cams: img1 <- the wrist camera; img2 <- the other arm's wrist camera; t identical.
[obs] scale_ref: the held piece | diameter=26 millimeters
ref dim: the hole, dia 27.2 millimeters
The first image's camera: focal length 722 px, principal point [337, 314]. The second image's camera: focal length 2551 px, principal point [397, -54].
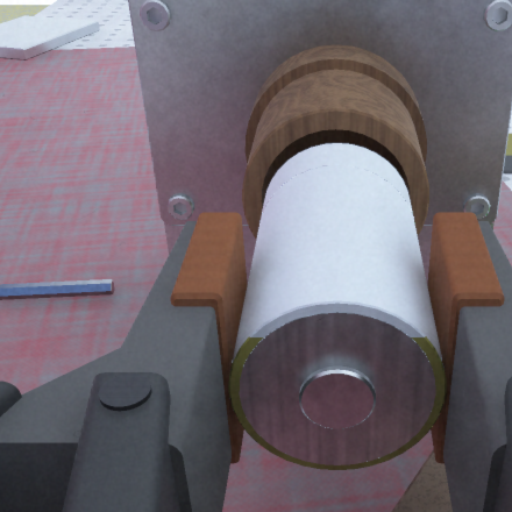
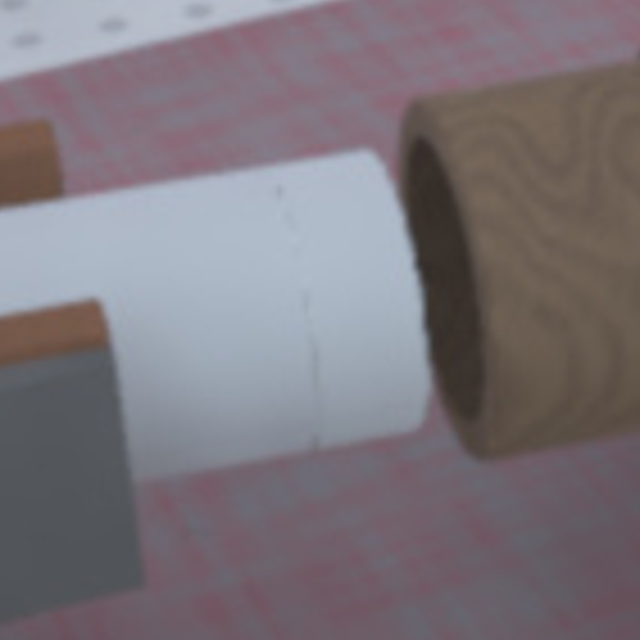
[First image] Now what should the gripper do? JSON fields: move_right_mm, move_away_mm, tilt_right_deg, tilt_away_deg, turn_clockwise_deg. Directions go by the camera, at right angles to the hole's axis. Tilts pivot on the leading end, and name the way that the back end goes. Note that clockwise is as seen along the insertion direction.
{"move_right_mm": -0.3, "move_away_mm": 0.1, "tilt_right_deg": 0, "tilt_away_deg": 0, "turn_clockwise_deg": 0}
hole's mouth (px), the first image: [335, 201]
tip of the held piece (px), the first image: [337, 213]
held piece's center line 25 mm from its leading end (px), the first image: [337, 286]
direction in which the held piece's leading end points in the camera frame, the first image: [0.00, -0.55, 0.84]
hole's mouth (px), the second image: [443, 279]
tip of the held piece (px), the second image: [393, 289]
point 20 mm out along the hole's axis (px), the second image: [231, 317]
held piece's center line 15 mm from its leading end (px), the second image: [233, 317]
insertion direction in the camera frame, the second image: [0.97, -0.15, 0.21]
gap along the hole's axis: 4.8 mm
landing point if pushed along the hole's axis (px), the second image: [444, 279]
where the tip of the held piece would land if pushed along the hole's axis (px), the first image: [337, 201]
